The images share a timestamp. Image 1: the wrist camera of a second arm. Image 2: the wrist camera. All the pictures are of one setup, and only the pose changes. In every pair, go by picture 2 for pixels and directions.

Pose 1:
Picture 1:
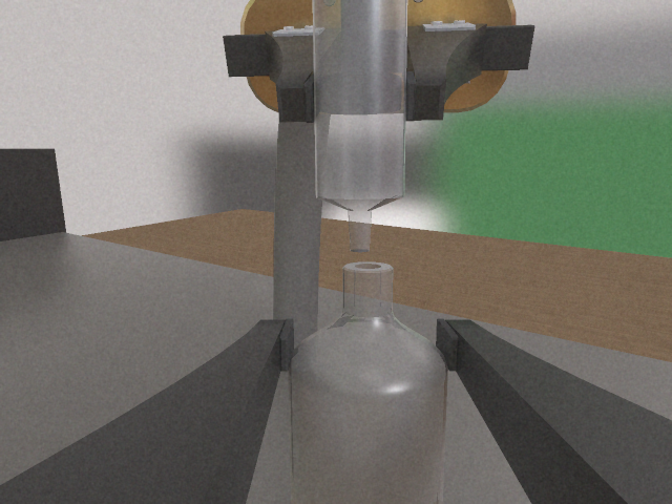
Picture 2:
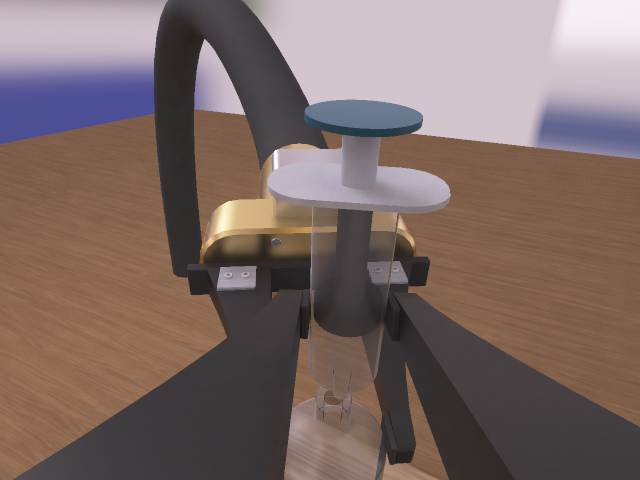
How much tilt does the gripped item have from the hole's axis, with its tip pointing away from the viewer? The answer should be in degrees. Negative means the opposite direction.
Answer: 0
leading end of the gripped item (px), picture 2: (340, 394)
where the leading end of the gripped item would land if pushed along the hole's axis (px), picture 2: (340, 401)

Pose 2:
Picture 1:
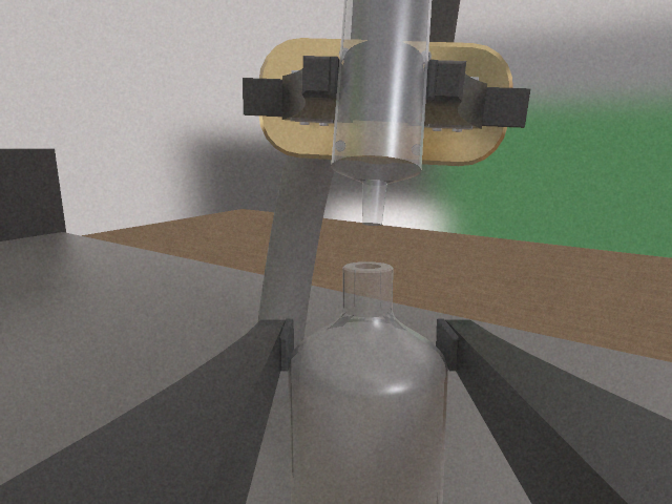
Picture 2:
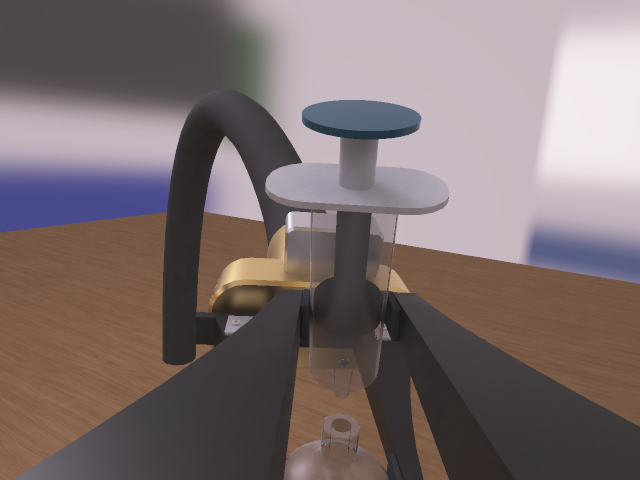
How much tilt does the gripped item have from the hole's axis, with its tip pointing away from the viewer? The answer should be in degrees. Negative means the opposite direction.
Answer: +15
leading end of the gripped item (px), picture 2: (341, 392)
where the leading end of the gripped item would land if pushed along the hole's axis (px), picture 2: (338, 420)

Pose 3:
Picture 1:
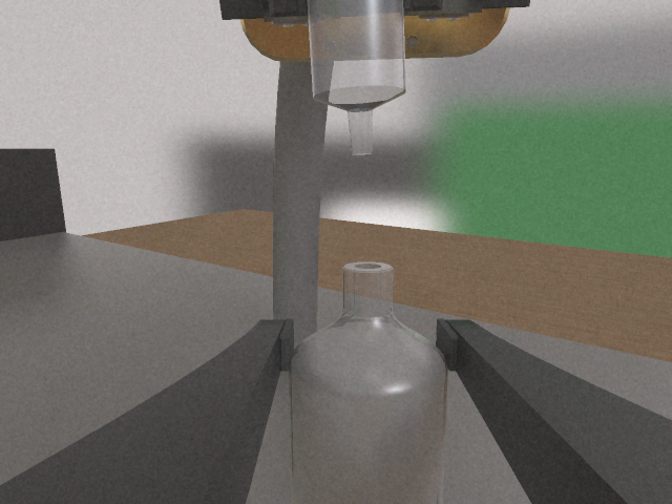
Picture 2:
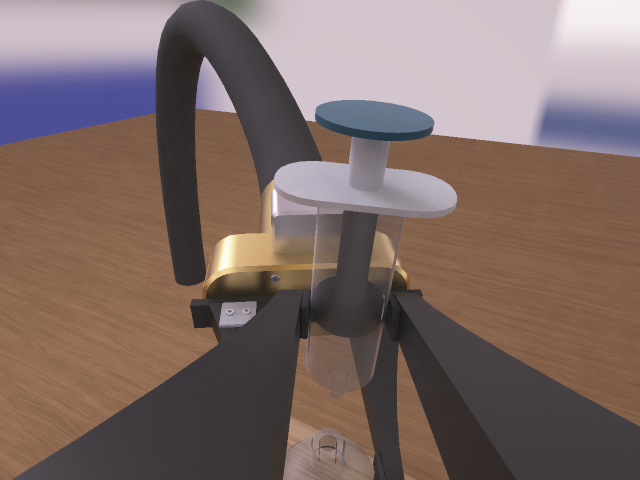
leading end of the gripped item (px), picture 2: (335, 392)
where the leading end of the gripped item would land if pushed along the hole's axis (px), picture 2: (332, 442)

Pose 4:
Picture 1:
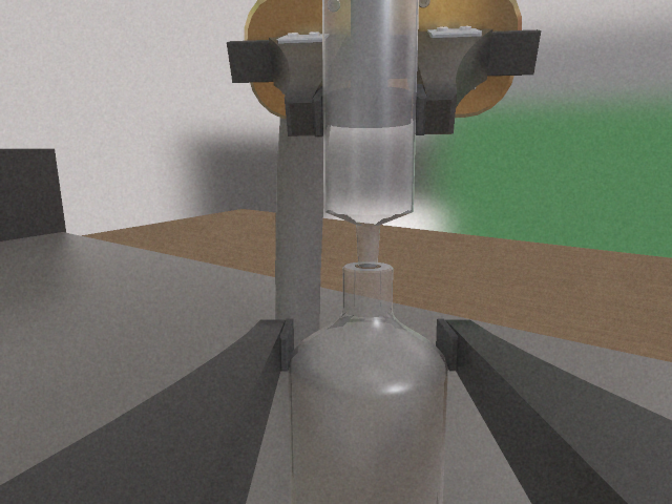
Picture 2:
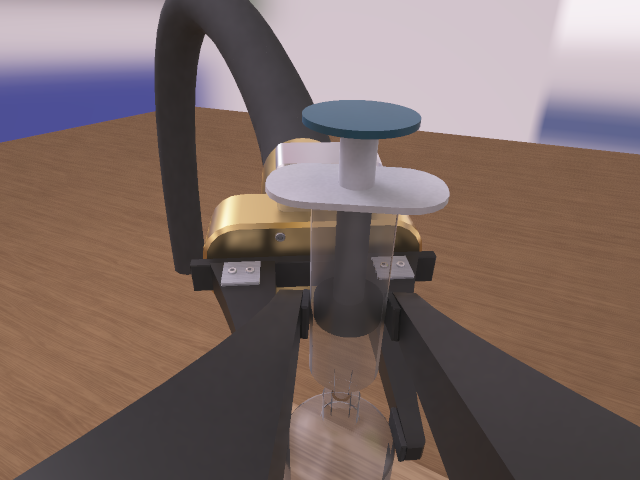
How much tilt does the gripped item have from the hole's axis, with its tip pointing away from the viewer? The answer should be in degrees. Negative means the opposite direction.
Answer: 0
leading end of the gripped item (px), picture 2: (341, 392)
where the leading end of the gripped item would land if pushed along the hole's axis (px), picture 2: (341, 393)

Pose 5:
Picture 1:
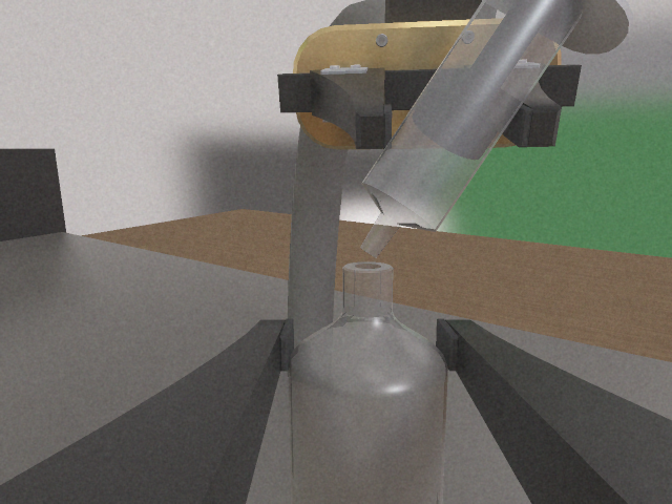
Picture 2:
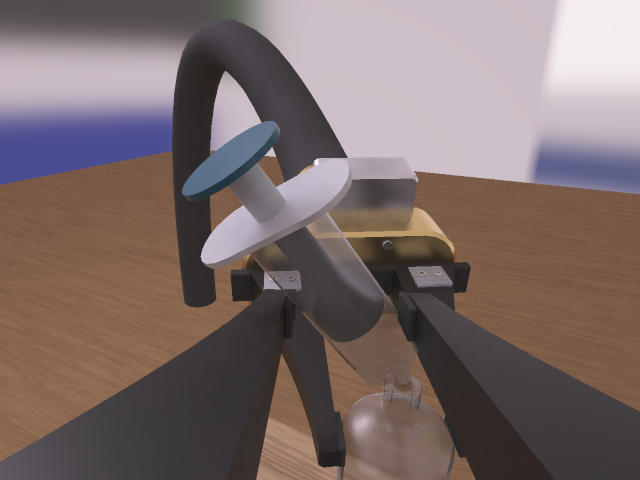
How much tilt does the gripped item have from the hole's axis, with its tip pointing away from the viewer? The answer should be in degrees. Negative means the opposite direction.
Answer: +18
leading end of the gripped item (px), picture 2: (404, 377)
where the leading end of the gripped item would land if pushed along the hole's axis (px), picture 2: (403, 385)
